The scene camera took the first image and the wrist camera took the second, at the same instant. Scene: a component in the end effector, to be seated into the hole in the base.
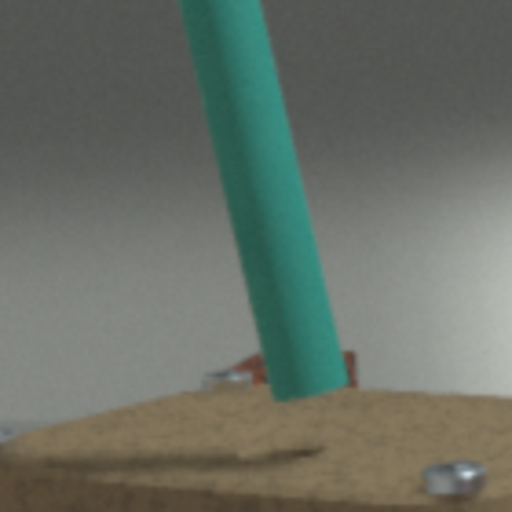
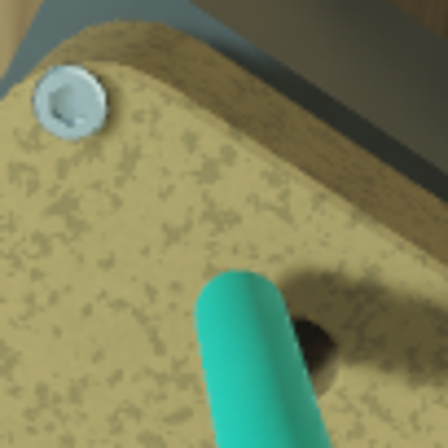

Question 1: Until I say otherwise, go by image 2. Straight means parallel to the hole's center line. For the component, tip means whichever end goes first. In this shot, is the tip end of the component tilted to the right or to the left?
It's tilted to the left.
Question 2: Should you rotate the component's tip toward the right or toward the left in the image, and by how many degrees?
Toward the right, 9°
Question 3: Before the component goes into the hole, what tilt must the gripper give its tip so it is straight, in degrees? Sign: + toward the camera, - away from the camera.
+4°
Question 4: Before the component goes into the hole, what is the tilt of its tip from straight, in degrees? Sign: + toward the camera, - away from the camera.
-4°
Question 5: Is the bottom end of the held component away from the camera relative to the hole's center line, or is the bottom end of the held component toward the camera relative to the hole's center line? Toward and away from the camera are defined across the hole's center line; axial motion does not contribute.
toward
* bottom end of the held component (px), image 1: (310, 390)
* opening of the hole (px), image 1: (282, 451)
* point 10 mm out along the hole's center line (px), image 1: (277, 358)
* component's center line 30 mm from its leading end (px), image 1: (243, 106)
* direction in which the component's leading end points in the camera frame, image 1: [0.21, 0.97, 0.10]
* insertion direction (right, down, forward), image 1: [0.04, 1.00, 0.07]
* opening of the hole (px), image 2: (294, 363)
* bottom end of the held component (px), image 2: (240, 314)
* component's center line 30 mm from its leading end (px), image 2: (270, 434)
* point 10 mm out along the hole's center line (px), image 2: (285, 400)
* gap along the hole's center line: 7.4 mm
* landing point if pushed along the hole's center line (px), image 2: (248, 289)
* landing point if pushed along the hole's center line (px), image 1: (314, 462)
